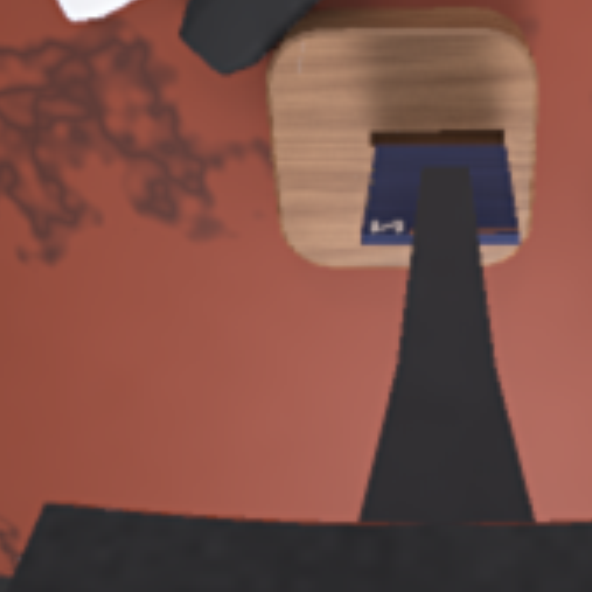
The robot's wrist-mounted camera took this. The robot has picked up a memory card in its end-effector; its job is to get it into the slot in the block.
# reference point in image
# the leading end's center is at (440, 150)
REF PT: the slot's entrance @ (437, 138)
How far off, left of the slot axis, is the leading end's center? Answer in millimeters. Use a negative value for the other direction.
-1
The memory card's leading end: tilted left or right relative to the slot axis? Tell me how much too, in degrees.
1 degree right
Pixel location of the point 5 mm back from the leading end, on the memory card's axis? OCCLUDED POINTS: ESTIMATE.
(440, 162)
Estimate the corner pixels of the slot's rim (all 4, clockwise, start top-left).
(369, 131), (504, 130), (503, 145), (370, 146)
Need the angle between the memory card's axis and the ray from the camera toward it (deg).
25
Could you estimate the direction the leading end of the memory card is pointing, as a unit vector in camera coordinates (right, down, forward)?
[0.00, -0.44, 0.90]
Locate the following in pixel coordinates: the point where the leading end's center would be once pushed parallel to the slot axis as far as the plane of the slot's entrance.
(440, 143)
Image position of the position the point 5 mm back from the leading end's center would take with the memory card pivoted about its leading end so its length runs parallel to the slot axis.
(441, 162)
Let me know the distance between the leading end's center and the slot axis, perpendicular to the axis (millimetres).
1
